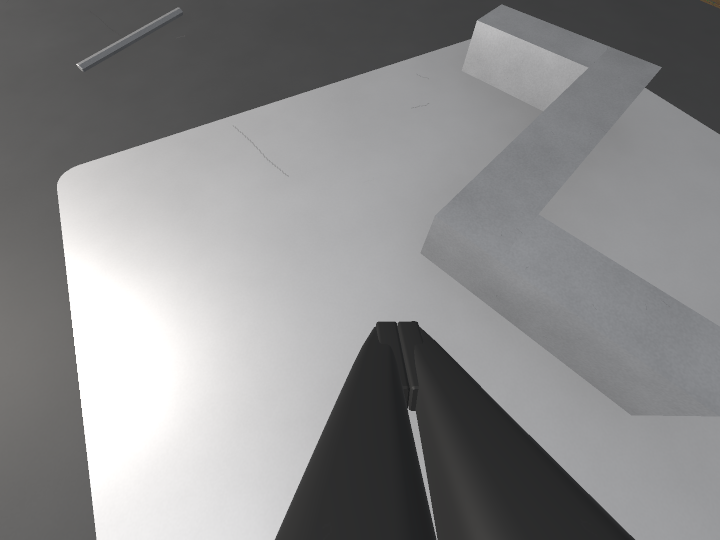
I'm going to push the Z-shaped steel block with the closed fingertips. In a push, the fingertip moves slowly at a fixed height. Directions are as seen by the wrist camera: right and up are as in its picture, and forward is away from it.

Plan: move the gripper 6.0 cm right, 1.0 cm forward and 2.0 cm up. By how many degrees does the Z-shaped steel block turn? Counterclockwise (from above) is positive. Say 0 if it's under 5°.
10

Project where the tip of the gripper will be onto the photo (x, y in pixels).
(549, 273)

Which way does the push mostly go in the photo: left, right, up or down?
right
